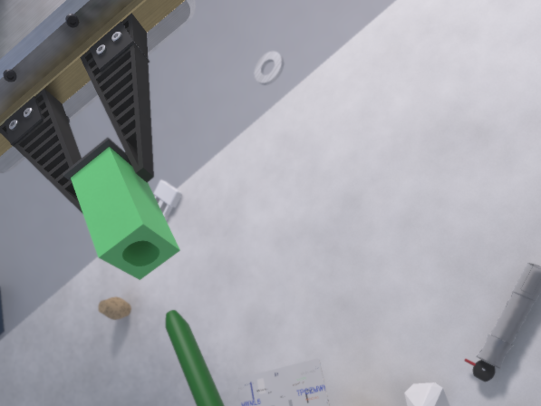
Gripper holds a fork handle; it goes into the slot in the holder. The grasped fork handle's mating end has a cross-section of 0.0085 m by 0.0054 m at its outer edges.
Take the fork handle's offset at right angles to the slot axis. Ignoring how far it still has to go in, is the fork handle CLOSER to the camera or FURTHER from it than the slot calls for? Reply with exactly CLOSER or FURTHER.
CLOSER

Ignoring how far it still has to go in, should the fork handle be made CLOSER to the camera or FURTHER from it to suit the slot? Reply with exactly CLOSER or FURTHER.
FURTHER

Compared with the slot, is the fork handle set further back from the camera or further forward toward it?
Further forward

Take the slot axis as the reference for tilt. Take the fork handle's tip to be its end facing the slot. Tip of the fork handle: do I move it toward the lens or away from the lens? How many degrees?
Toward the lens, 2°

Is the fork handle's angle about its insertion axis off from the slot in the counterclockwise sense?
No.

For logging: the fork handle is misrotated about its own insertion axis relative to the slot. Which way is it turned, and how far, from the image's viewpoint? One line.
clockwise 9 degrees

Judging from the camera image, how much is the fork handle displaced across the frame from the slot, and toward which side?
1.5 mm toward the right

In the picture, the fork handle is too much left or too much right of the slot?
Too much right
